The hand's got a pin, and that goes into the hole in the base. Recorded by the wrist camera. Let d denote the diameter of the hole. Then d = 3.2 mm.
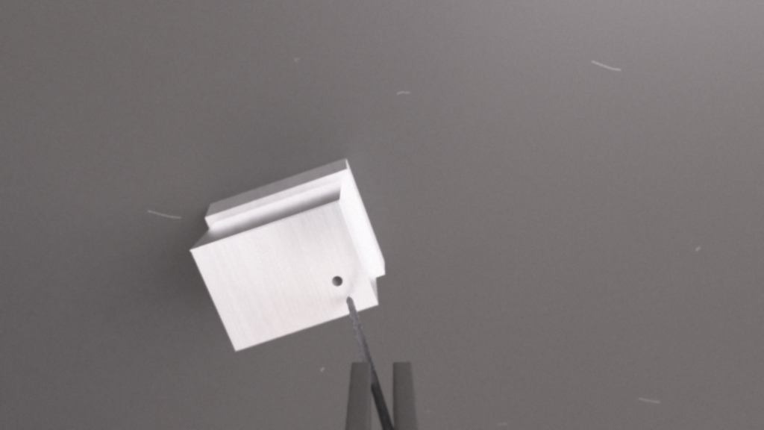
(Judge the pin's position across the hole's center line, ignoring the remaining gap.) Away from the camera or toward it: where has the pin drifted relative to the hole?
Away from it

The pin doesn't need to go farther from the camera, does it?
No, it doesn't.

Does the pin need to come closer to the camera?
Yes.

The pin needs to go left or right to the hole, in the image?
Left

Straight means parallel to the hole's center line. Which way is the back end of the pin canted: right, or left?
It's canted right.

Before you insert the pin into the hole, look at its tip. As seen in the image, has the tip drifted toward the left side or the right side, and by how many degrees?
The left side, 8 degrees

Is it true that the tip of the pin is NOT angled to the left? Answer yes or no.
no
